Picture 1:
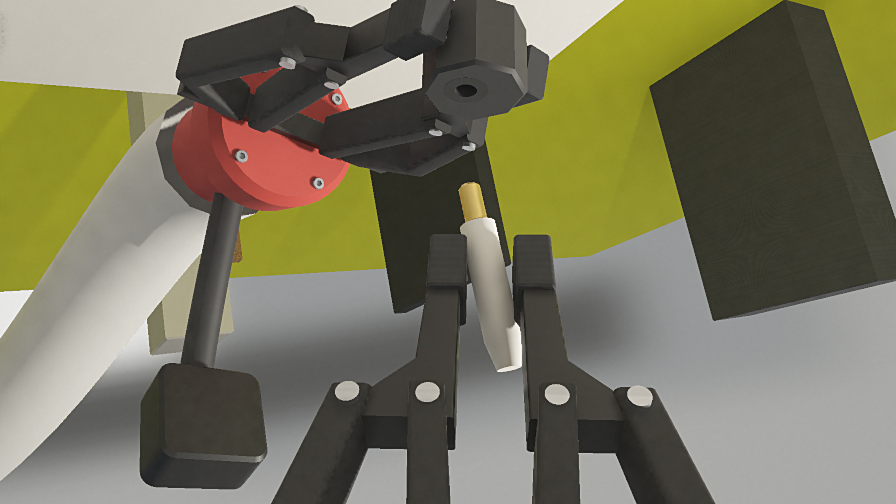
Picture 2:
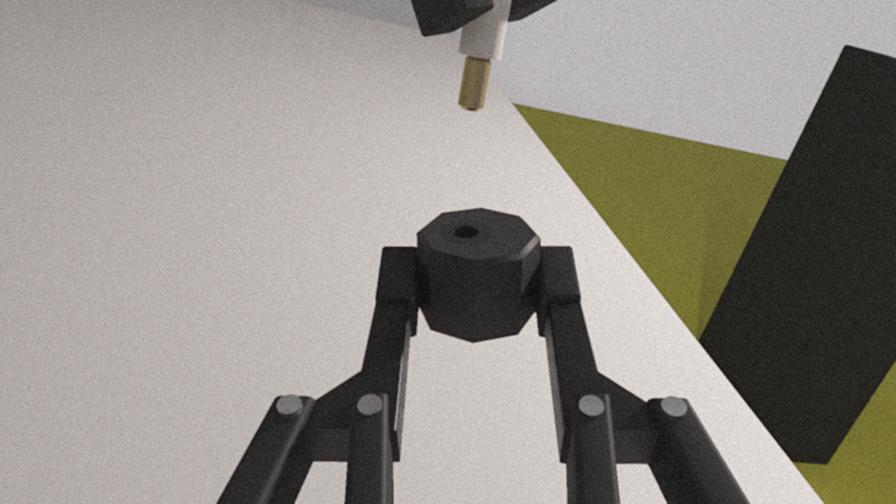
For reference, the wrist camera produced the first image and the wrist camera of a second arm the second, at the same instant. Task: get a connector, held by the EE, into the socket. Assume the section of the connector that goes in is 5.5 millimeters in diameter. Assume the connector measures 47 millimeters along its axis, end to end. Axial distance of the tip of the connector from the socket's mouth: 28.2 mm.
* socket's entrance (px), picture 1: (465, 90)
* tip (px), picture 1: (468, 185)
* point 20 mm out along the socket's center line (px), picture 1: (464, 157)
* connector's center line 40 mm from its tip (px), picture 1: (502, 338)
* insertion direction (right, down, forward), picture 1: [0.02, -0.94, 0.34]
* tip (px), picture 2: (469, 109)
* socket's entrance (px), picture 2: (465, 232)
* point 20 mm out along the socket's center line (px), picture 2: (467, 148)
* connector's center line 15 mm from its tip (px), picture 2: (482, 35)
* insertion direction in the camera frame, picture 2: [0.00, 0.88, 0.48]
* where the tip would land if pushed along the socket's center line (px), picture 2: (467, 229)
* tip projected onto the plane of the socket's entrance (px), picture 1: (470, 89)
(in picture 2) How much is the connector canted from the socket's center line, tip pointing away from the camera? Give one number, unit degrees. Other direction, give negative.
-8
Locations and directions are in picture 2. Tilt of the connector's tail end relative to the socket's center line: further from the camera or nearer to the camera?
further
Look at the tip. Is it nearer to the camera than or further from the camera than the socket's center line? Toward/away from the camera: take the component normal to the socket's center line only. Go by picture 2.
further
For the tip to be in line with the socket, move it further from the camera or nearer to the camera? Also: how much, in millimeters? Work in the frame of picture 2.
nearer, 1.1 mm
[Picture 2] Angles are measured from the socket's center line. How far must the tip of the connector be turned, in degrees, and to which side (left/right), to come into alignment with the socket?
9 degrees, right
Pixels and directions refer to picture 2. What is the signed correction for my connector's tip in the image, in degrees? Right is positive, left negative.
9°
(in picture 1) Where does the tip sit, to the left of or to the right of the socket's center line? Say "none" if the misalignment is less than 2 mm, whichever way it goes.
none
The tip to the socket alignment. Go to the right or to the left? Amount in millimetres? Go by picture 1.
left, 1.1 mm
